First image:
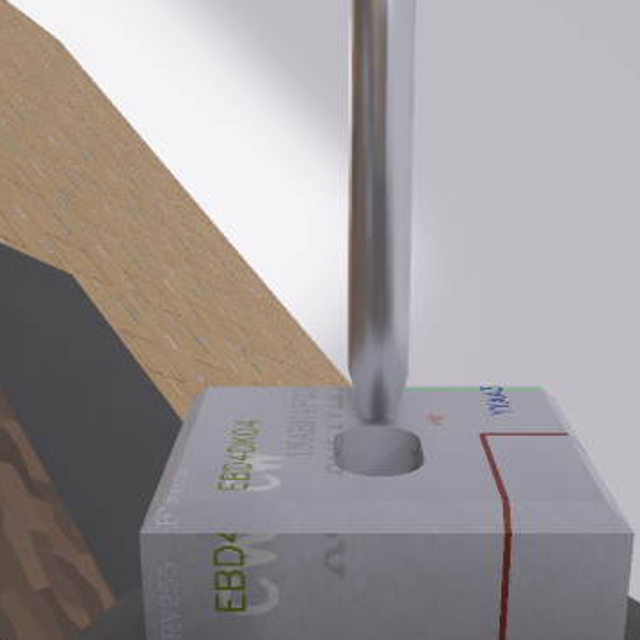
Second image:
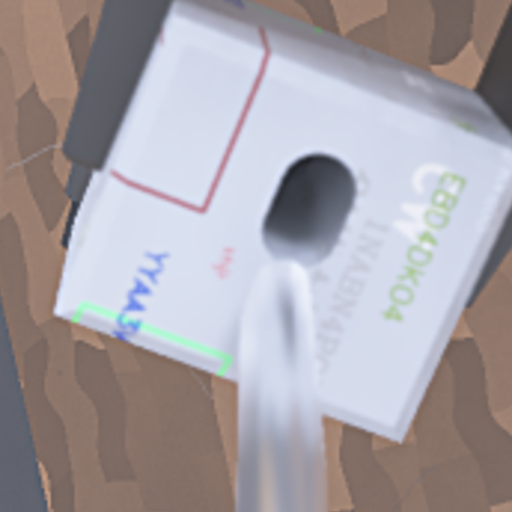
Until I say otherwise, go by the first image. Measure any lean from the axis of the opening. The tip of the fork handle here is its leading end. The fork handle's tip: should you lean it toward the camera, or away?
away
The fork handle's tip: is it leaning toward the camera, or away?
toward
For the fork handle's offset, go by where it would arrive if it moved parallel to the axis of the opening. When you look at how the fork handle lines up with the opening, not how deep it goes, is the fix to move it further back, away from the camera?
No
